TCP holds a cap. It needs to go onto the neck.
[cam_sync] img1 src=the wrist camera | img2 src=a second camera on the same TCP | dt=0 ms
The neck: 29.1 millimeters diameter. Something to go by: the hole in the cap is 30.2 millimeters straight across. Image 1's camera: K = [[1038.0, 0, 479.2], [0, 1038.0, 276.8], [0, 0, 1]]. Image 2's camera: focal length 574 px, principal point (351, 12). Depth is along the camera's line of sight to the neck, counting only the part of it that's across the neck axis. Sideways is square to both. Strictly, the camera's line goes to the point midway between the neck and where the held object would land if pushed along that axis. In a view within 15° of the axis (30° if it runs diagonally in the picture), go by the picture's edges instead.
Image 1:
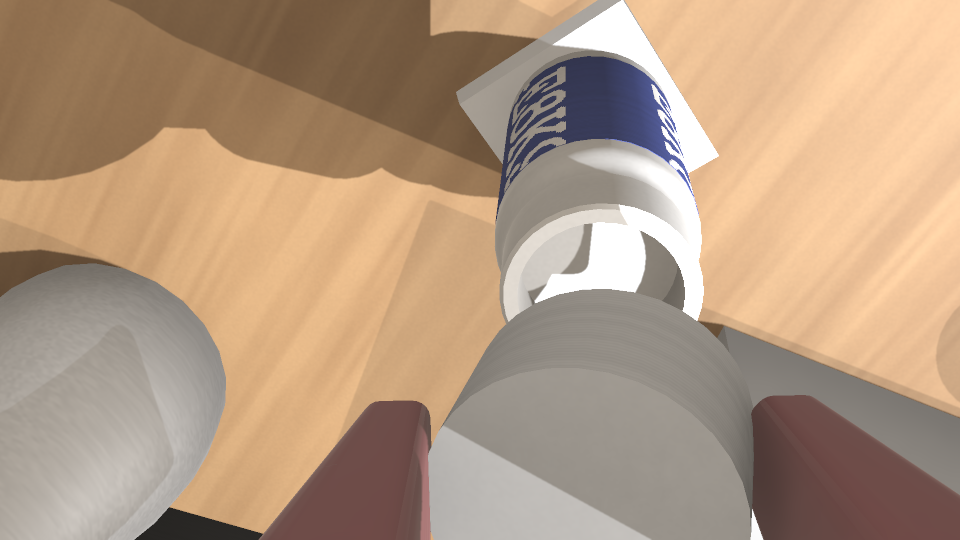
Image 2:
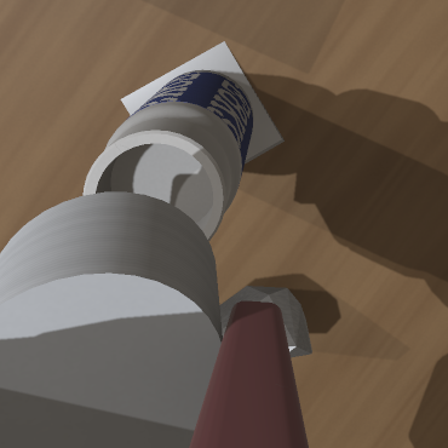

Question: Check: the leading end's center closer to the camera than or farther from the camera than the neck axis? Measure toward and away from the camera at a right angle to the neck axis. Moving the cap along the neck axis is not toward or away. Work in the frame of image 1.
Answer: closer

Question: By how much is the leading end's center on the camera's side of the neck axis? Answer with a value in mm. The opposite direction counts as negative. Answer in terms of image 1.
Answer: +1.7

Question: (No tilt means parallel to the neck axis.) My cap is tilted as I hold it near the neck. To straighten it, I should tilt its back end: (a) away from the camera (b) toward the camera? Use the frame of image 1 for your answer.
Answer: a

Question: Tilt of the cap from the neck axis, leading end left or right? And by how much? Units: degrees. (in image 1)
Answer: right, 10 deg

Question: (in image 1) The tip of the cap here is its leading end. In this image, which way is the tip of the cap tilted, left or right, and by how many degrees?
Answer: Right, 10 degrees

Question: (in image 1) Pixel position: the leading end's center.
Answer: (609, 418)

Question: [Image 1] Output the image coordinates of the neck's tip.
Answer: (600, 297)

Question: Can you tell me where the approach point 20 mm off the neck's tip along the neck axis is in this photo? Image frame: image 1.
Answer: (605, 377)

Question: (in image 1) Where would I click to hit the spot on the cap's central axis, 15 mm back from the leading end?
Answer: (588, 489)

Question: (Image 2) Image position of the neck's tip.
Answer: (154, 199)

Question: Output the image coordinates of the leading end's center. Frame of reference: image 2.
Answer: (108, 288)

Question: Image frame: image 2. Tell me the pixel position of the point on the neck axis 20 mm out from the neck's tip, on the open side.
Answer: (127, 245)

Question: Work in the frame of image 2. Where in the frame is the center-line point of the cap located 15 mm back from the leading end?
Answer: (94, 363)

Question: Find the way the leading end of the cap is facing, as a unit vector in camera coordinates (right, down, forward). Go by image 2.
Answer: [-0.28, -0.19, 0.94]

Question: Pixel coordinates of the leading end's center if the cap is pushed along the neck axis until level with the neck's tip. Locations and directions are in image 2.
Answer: (154, 208)

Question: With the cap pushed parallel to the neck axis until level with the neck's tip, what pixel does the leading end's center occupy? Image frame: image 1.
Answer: (600, 286)
